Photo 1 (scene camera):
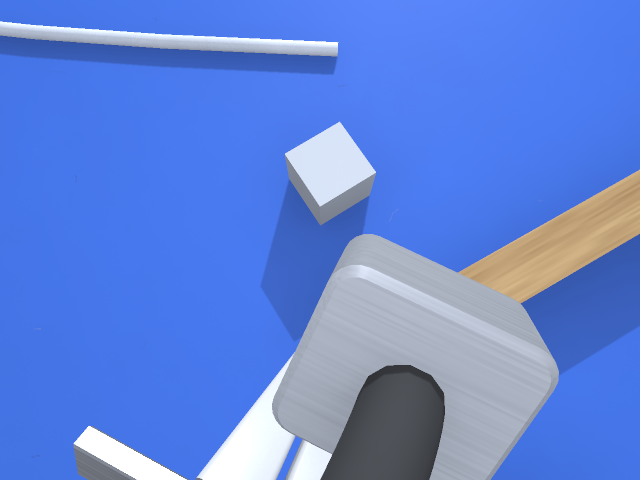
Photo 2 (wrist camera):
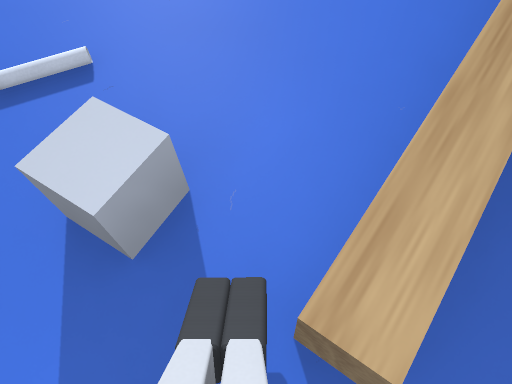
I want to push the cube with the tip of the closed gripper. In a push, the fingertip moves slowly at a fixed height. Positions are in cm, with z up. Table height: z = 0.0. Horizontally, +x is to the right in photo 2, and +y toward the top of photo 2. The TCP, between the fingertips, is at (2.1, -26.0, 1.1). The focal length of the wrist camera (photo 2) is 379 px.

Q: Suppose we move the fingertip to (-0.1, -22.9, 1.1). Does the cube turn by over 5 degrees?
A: Yes

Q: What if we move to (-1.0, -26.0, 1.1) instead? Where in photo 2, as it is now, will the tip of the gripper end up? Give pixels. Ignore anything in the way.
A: (108, 294)
